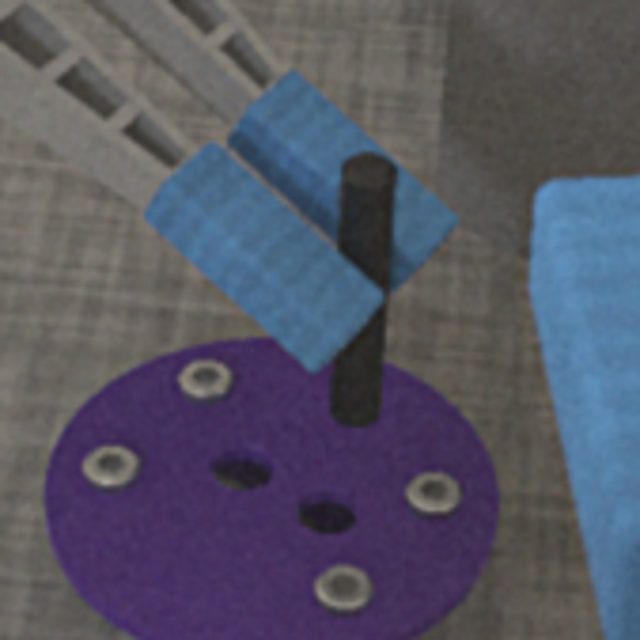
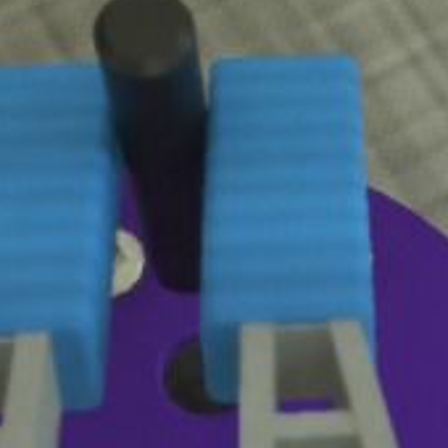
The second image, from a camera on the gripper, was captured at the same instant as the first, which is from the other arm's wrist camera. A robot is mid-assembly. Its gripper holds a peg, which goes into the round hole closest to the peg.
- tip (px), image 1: (354, 415)
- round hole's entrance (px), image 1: (328, 509)
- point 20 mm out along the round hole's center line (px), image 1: (335, 379)
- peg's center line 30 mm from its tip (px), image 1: (367, 200)
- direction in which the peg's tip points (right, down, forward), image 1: [-0.03, 0.73, 0.68]
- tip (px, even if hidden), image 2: (190, 261)
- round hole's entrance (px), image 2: (206, 371)
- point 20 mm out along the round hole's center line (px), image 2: (184, 277)
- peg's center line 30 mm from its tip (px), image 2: (150, 64)
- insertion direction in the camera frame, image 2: [-0.04, 0.41, 0.91]
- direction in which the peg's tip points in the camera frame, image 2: [-0.05, 0.41, 0.91]
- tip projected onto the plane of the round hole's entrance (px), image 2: (207, 338)
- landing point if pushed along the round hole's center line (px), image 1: (348, 519)
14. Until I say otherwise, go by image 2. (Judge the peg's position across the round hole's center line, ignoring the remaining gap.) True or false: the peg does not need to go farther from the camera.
True
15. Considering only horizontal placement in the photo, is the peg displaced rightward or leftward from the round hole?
It's displaced rightward.
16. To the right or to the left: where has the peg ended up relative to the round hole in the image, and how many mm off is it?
To the right, 0.7 mm
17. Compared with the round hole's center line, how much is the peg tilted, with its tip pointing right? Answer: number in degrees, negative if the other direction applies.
0
